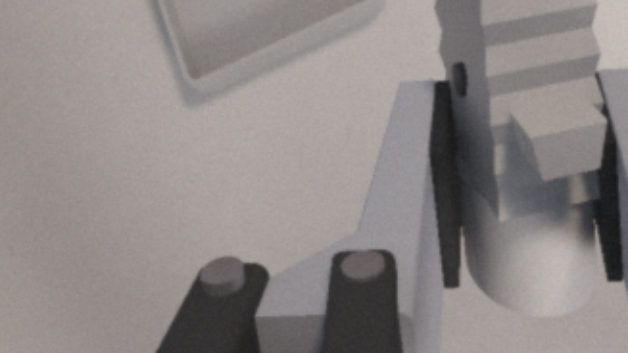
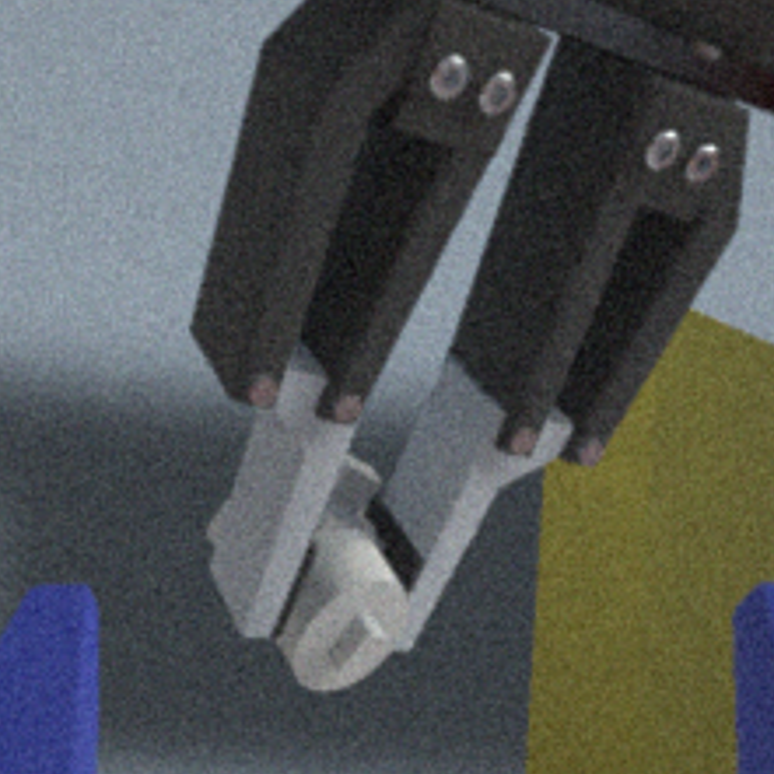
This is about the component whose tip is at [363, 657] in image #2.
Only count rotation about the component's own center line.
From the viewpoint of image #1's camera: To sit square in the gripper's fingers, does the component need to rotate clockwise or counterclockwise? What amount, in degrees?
clockwise, 18°
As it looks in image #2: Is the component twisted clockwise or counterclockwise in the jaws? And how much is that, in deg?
clockwise, 18°
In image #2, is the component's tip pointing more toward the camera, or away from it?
toward
